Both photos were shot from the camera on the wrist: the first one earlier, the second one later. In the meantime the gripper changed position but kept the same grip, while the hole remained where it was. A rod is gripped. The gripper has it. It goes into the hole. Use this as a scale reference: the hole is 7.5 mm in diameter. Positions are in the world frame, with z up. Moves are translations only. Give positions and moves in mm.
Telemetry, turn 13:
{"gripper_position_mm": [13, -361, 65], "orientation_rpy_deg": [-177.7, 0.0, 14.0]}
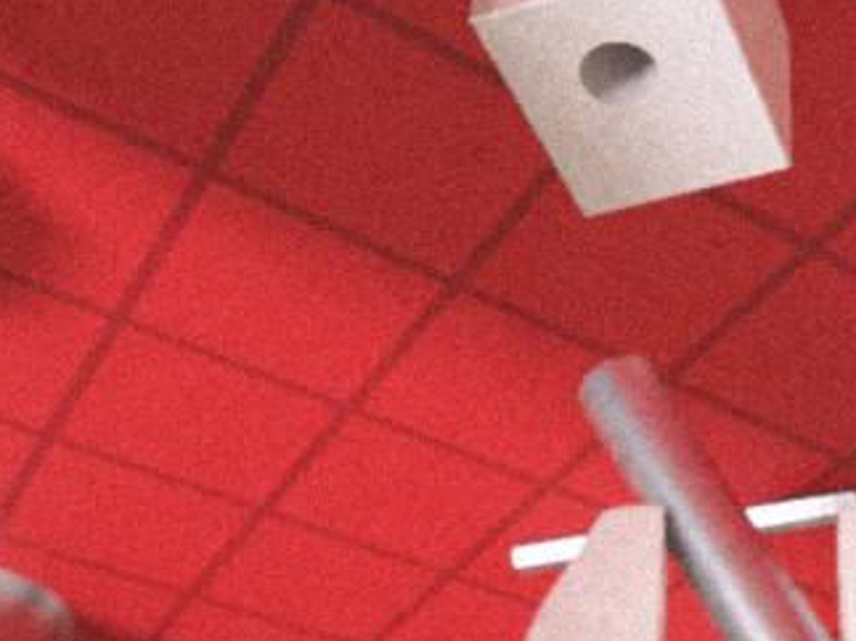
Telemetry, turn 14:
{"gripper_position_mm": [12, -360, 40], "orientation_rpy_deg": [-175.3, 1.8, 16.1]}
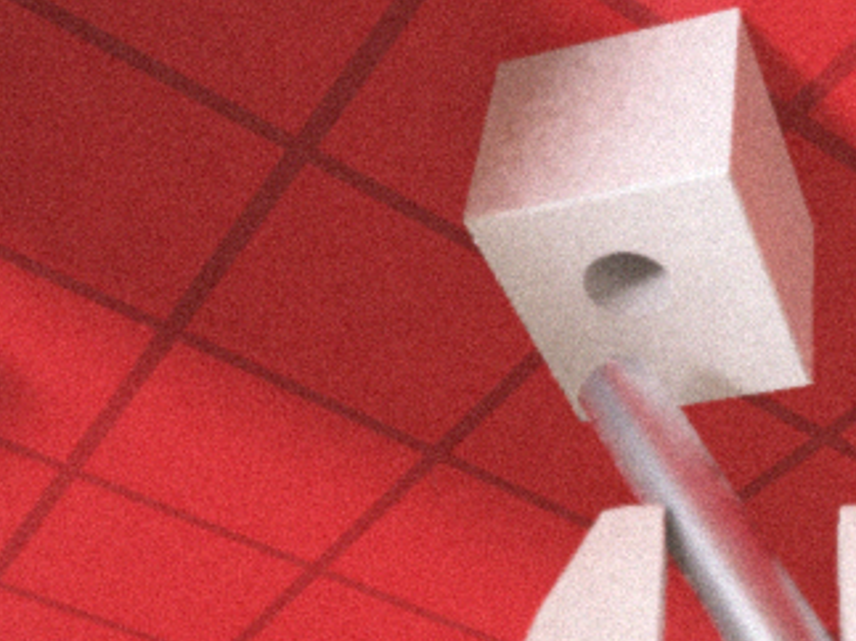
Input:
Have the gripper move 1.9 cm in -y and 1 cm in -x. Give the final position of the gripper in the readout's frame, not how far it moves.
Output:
[2, -379, 40]
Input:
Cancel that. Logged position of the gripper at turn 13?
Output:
[13, -361, 65]
